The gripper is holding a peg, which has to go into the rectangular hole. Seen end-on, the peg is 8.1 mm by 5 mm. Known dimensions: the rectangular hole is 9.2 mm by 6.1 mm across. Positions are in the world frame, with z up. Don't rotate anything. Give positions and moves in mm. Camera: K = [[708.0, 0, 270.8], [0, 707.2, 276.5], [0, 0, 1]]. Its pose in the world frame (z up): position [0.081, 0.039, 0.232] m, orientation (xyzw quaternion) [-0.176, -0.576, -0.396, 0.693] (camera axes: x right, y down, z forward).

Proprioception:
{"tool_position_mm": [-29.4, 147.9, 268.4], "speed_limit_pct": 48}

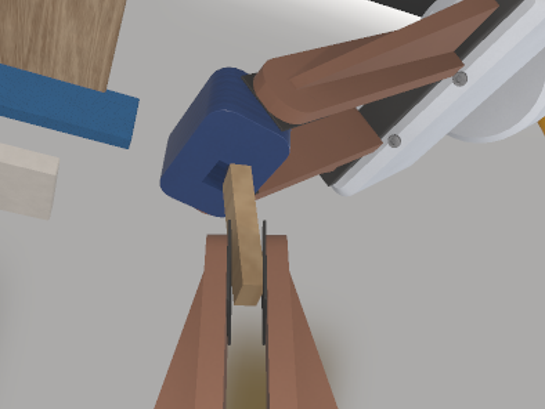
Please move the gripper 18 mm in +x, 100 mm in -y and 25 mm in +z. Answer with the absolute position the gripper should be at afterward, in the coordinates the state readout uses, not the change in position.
[-11.4, 47.9, 293.4]
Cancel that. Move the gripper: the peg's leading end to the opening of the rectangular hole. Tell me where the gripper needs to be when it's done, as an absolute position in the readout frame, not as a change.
[-36.5, 154.9, 266.5]
